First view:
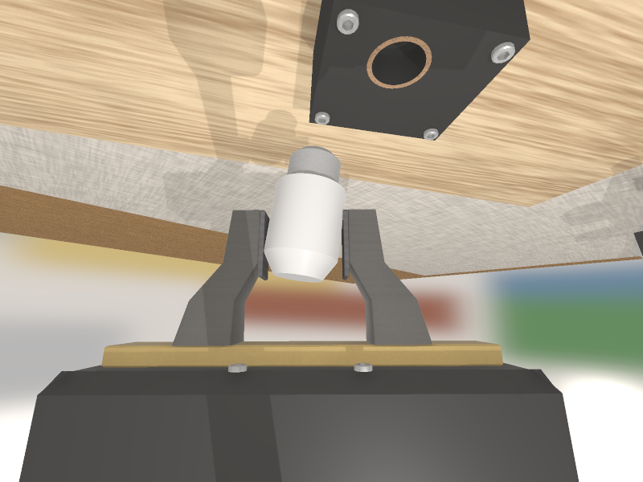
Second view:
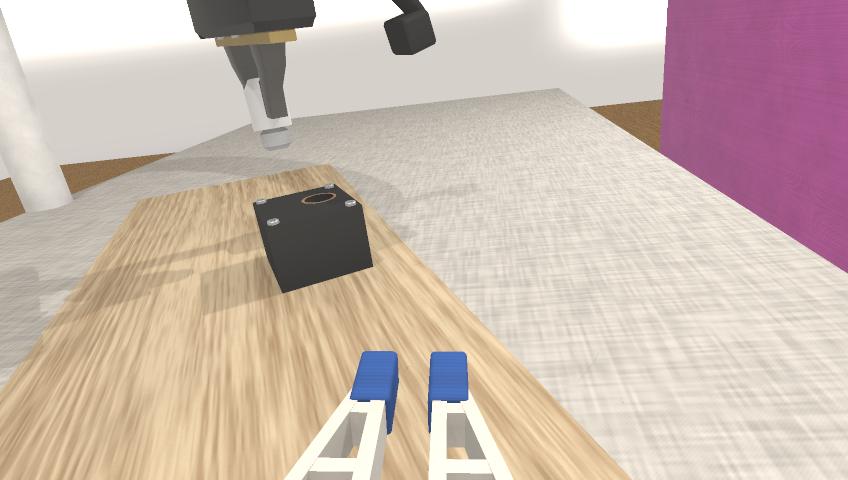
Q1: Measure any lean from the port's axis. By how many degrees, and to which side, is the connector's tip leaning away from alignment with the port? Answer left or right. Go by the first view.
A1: 5 degrees, right
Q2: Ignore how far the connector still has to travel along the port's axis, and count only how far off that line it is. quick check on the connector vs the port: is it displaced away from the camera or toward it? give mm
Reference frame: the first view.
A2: away from the camera, 7 mm
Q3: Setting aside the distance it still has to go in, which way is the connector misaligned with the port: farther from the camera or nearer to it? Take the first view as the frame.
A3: Farther
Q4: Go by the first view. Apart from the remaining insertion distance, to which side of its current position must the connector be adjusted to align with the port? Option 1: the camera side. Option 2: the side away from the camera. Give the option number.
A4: 1
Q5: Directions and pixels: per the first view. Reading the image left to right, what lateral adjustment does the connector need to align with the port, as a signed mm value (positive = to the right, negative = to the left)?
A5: +30 mm
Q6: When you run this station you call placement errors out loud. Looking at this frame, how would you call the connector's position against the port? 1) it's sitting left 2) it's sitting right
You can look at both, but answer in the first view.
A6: 1
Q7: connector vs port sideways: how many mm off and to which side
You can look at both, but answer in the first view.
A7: 30 mm, left
